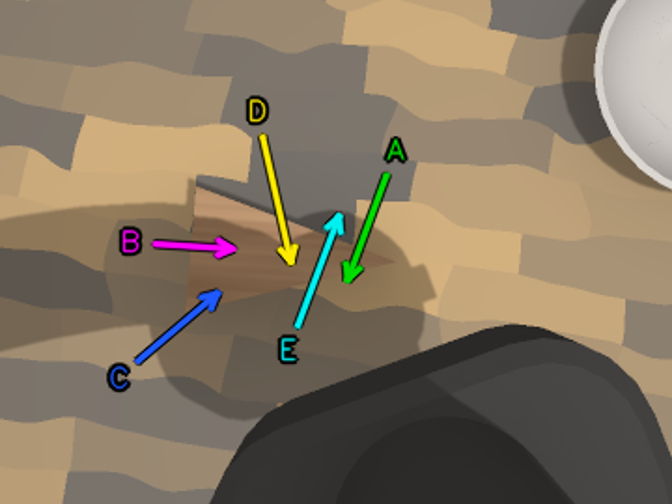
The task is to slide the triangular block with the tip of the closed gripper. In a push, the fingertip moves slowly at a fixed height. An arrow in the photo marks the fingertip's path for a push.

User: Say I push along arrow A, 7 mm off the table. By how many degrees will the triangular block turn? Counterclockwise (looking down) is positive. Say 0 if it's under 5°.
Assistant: -28
